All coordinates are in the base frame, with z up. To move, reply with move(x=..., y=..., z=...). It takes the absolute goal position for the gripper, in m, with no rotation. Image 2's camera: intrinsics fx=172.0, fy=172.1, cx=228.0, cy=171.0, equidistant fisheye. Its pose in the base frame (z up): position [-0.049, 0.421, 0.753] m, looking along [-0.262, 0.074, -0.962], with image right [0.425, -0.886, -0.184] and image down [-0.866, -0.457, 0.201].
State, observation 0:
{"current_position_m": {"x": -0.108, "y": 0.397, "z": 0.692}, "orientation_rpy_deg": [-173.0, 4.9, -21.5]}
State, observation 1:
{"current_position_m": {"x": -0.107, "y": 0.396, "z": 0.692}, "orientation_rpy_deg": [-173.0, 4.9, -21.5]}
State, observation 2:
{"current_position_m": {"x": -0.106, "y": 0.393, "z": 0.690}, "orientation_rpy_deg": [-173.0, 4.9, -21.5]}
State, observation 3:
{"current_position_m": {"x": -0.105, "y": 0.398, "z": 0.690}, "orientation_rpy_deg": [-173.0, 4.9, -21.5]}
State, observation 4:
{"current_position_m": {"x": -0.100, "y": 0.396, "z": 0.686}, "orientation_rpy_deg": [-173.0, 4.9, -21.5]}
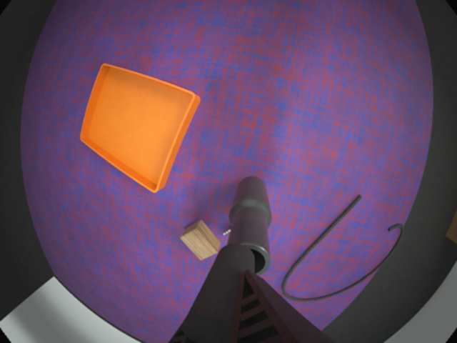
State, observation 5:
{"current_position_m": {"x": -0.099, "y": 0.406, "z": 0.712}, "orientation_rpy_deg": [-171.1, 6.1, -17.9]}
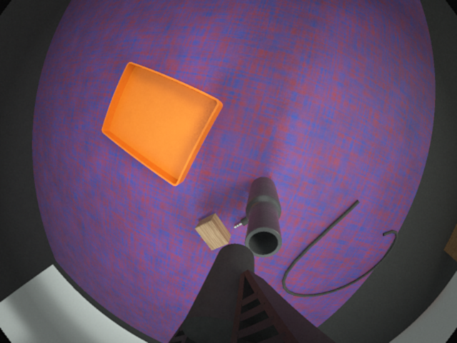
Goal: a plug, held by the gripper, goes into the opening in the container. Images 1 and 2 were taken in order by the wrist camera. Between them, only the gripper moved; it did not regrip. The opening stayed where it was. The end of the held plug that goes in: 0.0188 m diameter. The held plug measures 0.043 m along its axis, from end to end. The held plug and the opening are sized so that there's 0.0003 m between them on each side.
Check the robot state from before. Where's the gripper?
{"x": -0.099, "y": 0.406, "z": 0.712}

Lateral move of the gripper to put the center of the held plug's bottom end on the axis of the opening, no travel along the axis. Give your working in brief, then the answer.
Now at {"x": -0.099, "y": 0.406, "z": 0.712}
Move by {"x": -0.005, "y": -0.018, "z": 0.000}
x: -0.099 - 0.005 = -0.104
y: 0.406 - 0.018 = 0.388
z: 0.712 + 0.000 = 0.712
Final answer: move(x=-0.104, y=0.388, z=0.712)

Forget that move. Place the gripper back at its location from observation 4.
move(x=-0.100, y=0.396, z=0.686)
